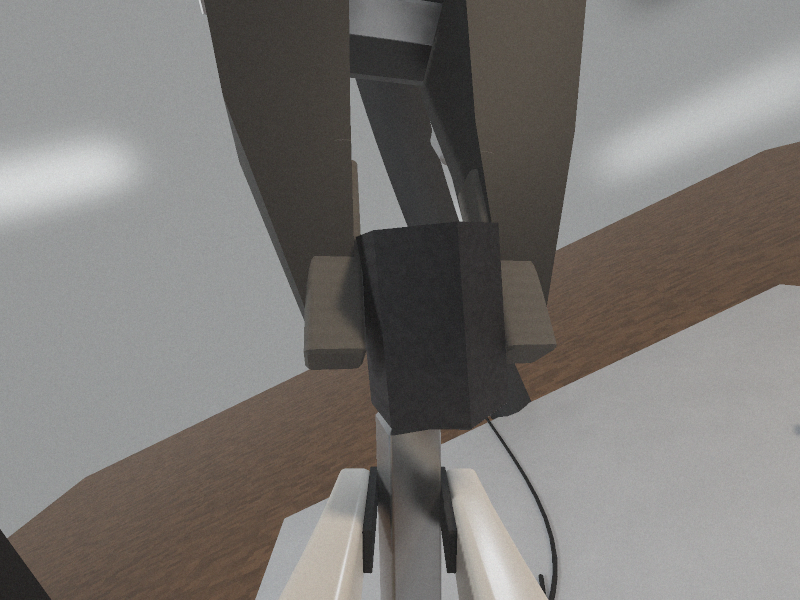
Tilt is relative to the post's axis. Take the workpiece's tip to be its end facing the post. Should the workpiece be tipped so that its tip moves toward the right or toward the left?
Its tip should move toward the left.
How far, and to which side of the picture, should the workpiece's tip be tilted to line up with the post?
4° to the left
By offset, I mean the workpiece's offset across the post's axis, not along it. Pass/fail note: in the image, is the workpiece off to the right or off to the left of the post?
Off to the right
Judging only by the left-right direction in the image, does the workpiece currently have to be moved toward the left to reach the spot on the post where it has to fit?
Yes
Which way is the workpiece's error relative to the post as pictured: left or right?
Right
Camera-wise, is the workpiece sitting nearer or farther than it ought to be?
nearer
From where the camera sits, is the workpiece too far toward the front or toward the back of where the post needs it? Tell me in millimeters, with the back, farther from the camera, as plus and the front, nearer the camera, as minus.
-9.1 mm
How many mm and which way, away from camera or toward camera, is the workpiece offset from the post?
9.1 mm toward the camera.
